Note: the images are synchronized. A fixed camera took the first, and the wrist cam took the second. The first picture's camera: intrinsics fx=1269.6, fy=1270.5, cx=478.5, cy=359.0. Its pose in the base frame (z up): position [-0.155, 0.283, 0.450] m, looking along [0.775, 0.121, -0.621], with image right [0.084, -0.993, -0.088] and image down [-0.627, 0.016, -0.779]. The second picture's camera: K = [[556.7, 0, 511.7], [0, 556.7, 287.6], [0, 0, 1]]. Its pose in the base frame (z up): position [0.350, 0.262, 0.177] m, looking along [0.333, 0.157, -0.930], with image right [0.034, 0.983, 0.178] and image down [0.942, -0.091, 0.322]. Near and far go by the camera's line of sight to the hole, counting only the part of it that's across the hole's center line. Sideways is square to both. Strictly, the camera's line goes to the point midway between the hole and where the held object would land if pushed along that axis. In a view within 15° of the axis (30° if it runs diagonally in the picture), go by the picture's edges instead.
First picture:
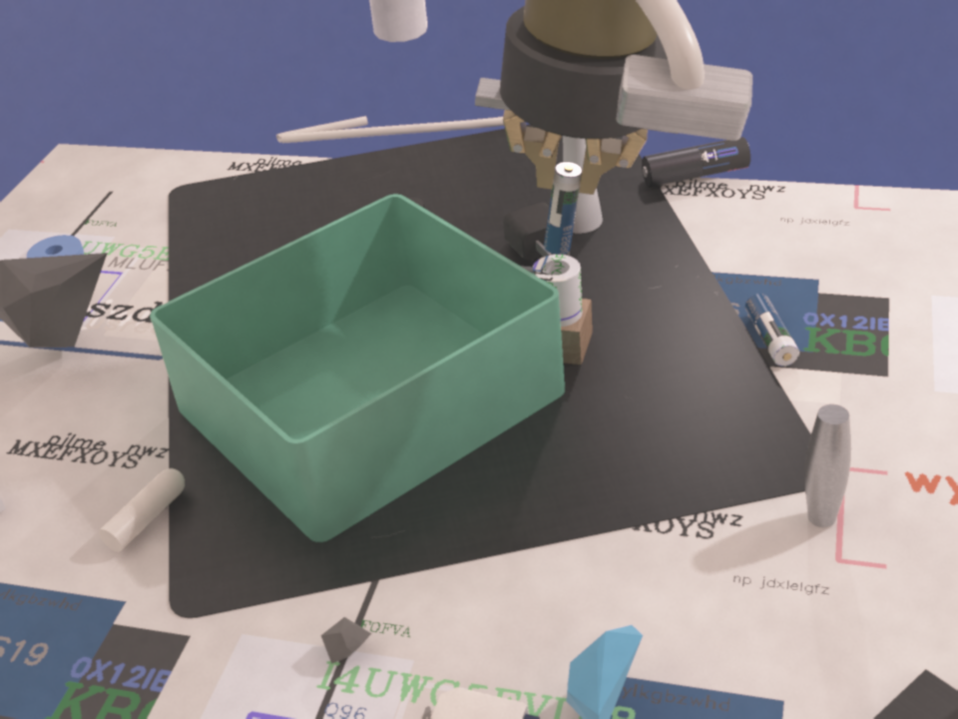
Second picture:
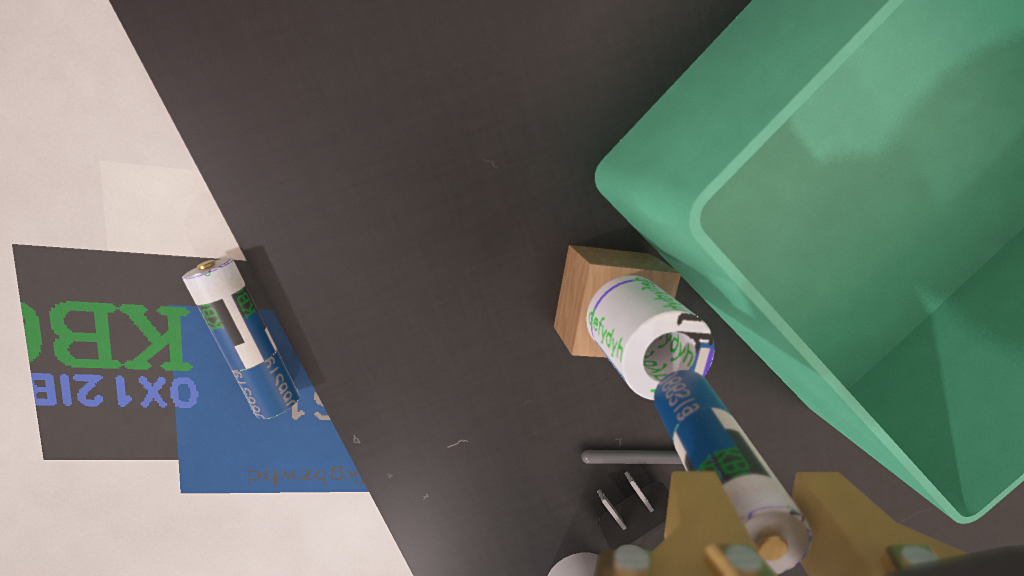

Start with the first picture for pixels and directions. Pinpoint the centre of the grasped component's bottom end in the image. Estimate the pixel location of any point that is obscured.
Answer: (556, 247)

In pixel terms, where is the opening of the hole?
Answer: (556, 267)

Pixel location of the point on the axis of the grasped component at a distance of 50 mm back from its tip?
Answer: (568, 169)

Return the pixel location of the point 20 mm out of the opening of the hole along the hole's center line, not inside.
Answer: (554, 236)

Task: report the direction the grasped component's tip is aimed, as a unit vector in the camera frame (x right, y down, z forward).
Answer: [-0.08, 0.76, 0.65]

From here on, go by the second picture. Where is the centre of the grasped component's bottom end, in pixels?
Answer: (681, 394)

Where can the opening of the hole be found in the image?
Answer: (669, 357)

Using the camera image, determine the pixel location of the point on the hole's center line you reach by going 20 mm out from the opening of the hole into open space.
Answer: (707, 395)

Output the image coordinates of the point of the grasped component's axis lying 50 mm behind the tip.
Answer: (770, 544)

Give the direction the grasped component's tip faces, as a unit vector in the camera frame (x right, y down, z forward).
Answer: [-0.01, -0.32, 0.95]

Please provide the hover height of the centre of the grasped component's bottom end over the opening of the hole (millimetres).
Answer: 9 mm

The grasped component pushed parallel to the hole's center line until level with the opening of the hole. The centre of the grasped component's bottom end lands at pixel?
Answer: (666, 377)

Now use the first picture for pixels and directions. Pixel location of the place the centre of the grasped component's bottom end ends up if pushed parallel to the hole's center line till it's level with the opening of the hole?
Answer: (557, 261)

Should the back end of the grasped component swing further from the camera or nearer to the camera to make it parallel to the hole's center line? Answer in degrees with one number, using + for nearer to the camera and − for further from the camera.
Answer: -2

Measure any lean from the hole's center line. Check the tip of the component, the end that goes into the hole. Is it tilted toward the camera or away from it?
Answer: Away from it

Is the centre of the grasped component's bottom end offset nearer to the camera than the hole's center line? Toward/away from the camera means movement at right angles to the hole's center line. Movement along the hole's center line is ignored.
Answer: No

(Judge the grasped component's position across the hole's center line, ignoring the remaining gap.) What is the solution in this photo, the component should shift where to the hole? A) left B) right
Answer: A

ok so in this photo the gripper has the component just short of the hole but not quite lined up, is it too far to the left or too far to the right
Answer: too far to the right

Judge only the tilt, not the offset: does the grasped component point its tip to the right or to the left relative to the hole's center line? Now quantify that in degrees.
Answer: Left, 10 degrees

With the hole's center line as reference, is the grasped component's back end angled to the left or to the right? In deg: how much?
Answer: Right, 10 degrees

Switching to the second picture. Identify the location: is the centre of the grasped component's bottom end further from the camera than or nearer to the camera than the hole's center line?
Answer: Further

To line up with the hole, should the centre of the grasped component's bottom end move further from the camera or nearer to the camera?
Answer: Nearer

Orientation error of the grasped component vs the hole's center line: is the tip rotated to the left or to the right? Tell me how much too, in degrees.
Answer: Right, 7 degrees

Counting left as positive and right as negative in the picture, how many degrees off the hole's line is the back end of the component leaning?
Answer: 7°
